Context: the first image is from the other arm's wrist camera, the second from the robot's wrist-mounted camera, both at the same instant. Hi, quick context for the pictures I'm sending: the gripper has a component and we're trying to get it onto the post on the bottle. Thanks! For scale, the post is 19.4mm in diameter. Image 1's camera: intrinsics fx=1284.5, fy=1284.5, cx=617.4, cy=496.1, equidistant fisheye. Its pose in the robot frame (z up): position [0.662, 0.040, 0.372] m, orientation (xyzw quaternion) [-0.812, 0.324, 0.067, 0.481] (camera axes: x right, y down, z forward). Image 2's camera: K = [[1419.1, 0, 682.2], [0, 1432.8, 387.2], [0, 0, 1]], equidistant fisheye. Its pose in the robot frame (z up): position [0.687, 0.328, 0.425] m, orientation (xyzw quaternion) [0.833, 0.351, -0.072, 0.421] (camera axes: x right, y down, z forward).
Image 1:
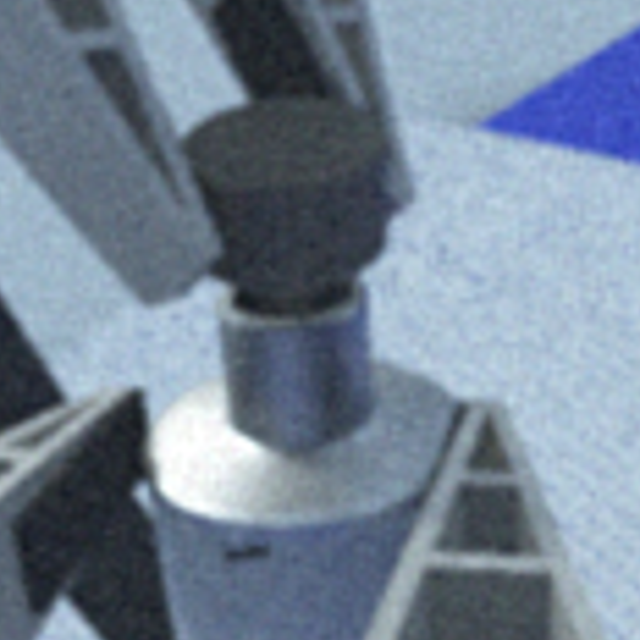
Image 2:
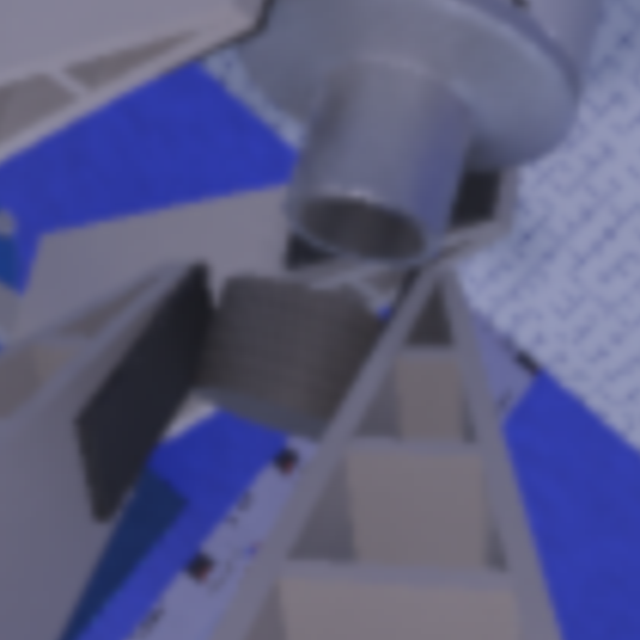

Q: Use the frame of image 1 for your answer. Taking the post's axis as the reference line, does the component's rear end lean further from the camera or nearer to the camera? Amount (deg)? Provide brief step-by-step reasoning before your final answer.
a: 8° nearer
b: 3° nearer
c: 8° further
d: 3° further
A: Leading end at [289, 241]
10 mm back along its center line: [285, 165]
If it were straight, that would be at [283, 161]
The difference has a component of 3.8 px nearer to the camera
At about 2.78 px/mm, that's 3.8 / 2.78 = 1.4 mm
Its rear end leans asin(1.4 / 10) = 8° that way, so its leading end points further from the camera
Answer: a

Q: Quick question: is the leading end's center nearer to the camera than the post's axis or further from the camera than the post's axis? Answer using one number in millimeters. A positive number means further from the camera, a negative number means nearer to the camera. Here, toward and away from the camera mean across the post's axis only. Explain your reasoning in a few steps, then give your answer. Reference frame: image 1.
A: Image 1: leading end at [289, 241], post at [291, 292]
Image 2: leading end at [318, 312], post at [360, 231]
Let g be the gap along the axis, d the offset away from image 1's camera, and s the offset to the right in image 1
s ≈ 0.2 mm
In image 1 it looks 6.1 mm out along the axis: 0.91 g + 0.41 d = 6.1
In image 2 it looks 10.4 mm out along the axis: 0.92 g - 0.35 d + 0.16 s = 10.4
Solving: g = 9.2 mm, d = -5.5 mm
Answer: -5.5

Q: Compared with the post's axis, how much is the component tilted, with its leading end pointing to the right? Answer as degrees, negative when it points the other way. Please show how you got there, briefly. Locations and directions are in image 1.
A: Leading end at [289, 241]
10 mm back along its center line: [285, 165]
If it were straight, that would be at [283, 161]
The difference has a component of 1.2 px to the right
At about 8.71 px/mm, that's 1.2 / 8.71 = 0.1 mm
Its rear end leans asin(0.1 / 10) = 1° that way, so its leading end points to the left
Answer: -1

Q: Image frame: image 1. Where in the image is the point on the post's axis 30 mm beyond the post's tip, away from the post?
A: [276, 59]

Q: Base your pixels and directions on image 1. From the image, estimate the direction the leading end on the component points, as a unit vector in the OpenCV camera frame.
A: [-0.09, 0.75, 0.66]

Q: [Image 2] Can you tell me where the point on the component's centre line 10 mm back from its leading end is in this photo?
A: [292, 393]

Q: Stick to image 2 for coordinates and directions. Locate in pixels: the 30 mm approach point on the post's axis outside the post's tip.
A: [294, 477]

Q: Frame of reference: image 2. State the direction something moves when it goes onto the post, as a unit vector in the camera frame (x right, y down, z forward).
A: [0.17, -0.93, 0.33]

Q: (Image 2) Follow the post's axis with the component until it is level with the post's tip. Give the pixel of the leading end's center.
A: [338, 241]

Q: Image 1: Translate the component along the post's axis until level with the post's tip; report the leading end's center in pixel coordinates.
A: [294, 311]
